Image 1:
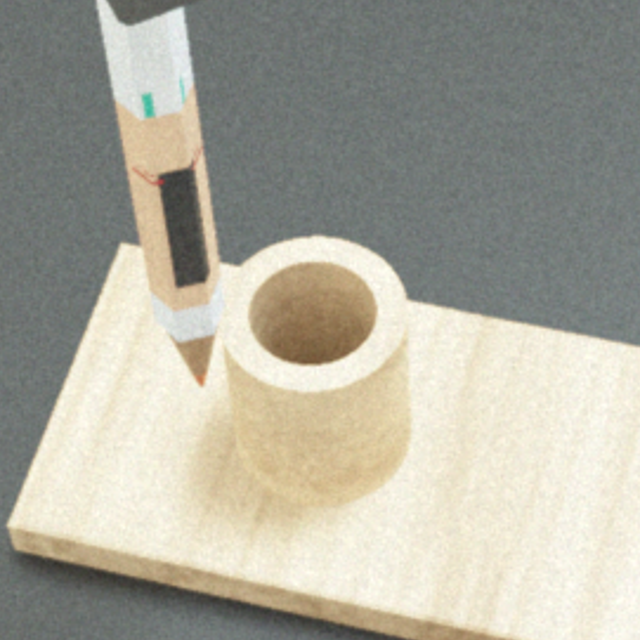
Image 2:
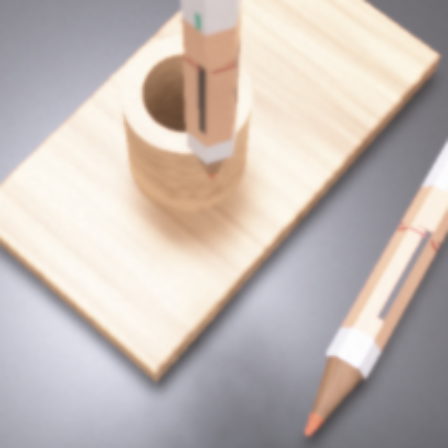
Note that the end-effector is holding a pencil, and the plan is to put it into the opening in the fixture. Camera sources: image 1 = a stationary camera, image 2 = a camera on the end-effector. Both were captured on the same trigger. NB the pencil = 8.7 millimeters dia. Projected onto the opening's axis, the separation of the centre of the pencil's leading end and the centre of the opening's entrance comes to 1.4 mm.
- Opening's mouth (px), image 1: (312, 312)
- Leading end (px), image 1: (201, 384)
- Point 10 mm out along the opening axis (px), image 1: (308, 265)
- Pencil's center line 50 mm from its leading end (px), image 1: (159, 123)
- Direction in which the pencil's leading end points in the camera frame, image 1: [0.07, 0.54, 0.84]
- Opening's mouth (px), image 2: (186, 92)
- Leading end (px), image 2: (211, 177)
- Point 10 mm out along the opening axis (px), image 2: (186, 65)
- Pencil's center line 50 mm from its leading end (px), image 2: (211, 29)
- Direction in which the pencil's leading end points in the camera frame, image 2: [0.00, 0.45, 0.89]
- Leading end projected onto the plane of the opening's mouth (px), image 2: (211, 180)
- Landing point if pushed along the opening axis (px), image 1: (202, 390)

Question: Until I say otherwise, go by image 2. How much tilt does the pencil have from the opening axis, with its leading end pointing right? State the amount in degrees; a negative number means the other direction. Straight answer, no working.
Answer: 1

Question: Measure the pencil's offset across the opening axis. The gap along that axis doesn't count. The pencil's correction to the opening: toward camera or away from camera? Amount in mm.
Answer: Away from camera, 17.4 mm.

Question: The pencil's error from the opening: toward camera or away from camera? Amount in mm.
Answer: Toward camera, 17.4 mm.
